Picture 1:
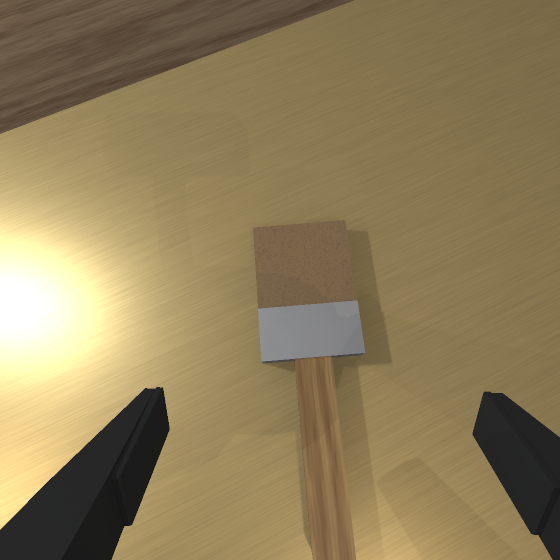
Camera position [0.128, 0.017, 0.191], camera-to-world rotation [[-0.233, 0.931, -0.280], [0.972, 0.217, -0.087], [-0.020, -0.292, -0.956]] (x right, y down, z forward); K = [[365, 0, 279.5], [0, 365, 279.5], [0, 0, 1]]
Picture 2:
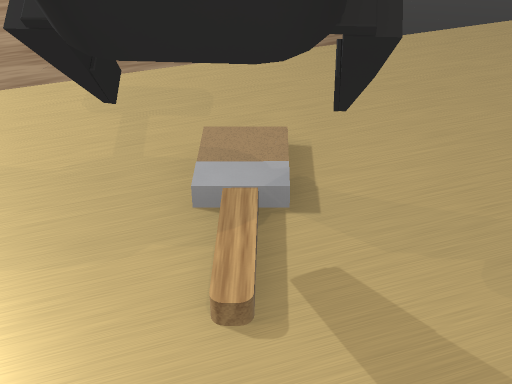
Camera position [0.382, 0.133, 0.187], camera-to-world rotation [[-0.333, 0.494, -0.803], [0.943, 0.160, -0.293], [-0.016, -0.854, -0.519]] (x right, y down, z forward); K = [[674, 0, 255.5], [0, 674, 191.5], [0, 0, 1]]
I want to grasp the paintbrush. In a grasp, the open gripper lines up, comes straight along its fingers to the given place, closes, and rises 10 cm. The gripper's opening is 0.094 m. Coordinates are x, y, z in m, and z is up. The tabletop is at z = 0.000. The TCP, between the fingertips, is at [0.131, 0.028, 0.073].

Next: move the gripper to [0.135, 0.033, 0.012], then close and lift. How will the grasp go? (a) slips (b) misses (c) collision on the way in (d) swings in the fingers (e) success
e

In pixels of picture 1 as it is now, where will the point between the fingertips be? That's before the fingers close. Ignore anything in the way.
[319, 414]
